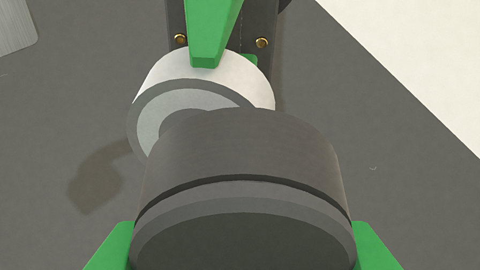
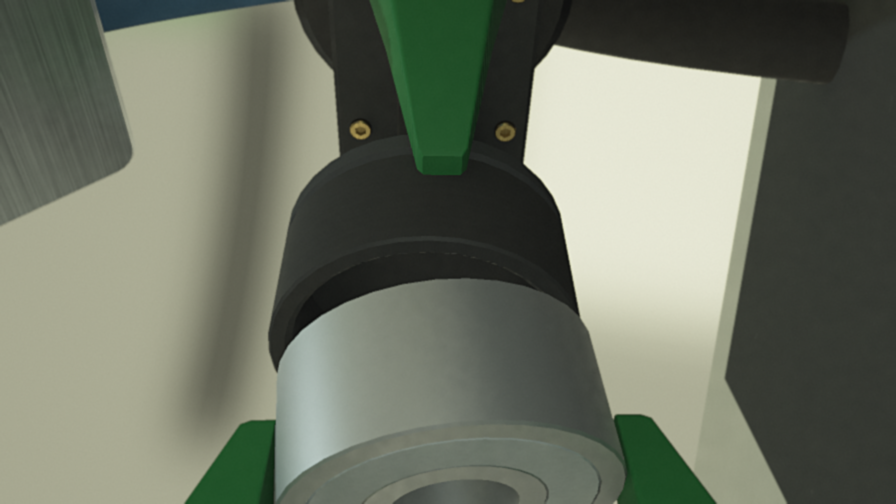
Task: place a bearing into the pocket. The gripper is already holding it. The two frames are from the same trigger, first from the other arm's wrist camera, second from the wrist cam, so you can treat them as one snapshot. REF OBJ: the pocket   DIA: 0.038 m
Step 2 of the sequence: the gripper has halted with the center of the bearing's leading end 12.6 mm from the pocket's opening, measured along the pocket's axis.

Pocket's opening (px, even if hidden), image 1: [242, 176]
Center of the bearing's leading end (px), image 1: [198, 141]
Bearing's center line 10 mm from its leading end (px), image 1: [205, 117]
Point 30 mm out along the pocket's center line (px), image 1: [241, 94]
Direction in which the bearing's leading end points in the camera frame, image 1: [-0.12, 0.63, -0.77]
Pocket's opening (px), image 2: [426, 354]
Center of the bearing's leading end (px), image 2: [437, 375]
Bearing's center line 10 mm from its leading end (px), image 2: [446, 452]
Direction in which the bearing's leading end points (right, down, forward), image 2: [-0.12, -0.76, 0.64]
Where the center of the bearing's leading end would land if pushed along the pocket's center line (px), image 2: [436, 299]
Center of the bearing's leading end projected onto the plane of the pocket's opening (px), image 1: [194, 179]

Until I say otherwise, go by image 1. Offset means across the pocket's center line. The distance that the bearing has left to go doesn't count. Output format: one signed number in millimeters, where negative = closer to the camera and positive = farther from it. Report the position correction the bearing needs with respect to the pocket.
-1.8

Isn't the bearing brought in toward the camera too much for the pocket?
No

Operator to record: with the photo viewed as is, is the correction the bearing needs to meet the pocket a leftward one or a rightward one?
Rightward

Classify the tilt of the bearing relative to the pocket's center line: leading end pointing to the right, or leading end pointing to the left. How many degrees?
Left, 7°

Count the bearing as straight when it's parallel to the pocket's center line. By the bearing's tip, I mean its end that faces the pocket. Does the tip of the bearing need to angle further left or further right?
Further right

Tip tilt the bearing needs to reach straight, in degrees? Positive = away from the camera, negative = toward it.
+5°

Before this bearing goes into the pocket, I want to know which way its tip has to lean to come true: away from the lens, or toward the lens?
Away from the lens
